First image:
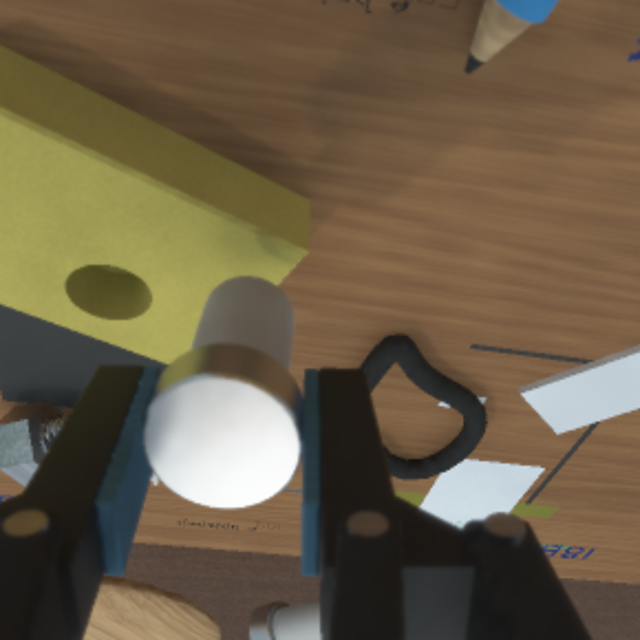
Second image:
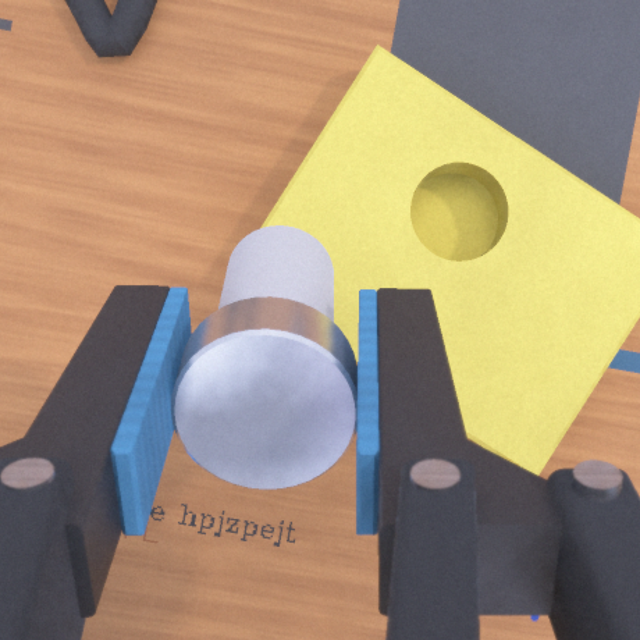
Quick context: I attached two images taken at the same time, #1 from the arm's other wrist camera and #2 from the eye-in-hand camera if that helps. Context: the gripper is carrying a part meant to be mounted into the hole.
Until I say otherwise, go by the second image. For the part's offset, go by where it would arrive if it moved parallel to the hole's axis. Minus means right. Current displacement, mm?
29 mm

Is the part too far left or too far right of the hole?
left

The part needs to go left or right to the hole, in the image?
Right

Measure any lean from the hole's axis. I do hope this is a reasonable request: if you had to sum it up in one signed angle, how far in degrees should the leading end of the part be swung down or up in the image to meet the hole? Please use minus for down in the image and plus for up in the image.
-26°

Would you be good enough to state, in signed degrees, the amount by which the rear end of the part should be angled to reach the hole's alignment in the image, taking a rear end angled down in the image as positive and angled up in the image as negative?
-26°

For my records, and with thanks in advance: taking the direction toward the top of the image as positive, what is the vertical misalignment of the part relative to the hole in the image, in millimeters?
-12 mm

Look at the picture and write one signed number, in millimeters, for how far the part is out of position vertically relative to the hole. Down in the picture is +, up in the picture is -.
+12 mm

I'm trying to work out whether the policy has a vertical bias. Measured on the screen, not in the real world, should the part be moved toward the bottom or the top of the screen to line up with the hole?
Top
